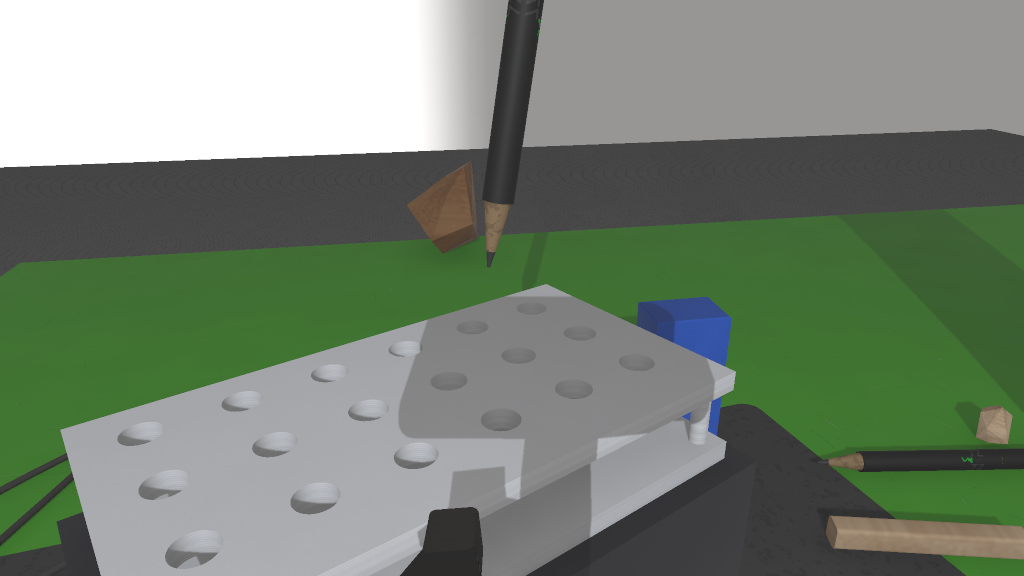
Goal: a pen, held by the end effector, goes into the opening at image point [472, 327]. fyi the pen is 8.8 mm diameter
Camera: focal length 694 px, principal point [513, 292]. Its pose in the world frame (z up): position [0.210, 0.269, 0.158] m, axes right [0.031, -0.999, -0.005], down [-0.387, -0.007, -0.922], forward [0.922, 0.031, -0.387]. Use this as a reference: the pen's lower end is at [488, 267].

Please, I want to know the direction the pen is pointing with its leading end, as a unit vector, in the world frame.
[-0.11, 0.15, -0.98]

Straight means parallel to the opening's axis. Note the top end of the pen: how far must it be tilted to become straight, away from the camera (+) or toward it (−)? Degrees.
-6°

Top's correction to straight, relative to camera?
6° toward the camera.

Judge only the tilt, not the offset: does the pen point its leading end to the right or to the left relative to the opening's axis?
Left

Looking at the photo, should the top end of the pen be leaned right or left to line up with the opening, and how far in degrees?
Left, 9°

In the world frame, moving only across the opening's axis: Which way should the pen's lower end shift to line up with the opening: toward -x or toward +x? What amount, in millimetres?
7.5 mm +x

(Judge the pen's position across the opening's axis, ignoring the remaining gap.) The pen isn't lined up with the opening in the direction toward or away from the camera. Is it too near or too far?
Too near

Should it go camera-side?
No.

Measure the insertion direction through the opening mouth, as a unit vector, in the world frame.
[0.00, 0.00, -1.00]

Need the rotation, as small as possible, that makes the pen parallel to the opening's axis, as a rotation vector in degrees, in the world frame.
[-8, -7, 0]

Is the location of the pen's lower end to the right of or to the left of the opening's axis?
Right

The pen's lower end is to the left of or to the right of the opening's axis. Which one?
Right

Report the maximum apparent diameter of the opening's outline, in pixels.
32

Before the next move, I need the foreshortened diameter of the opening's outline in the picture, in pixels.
14

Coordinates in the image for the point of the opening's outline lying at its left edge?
[456, 327]

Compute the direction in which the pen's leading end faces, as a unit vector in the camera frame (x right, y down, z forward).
[-0.15, 0.95, 0.28]

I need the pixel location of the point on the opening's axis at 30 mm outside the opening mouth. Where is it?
[469, 231]

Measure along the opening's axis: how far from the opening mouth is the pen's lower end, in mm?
22.1 mm

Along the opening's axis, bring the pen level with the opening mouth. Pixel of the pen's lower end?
[490, 338]
